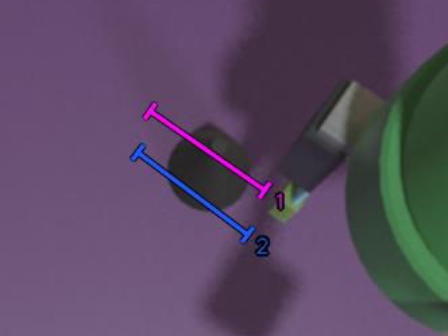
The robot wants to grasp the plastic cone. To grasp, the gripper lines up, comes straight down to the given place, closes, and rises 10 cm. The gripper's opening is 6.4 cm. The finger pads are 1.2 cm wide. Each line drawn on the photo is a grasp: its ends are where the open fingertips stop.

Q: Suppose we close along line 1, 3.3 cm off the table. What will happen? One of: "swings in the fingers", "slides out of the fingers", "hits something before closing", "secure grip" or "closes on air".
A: secure grip
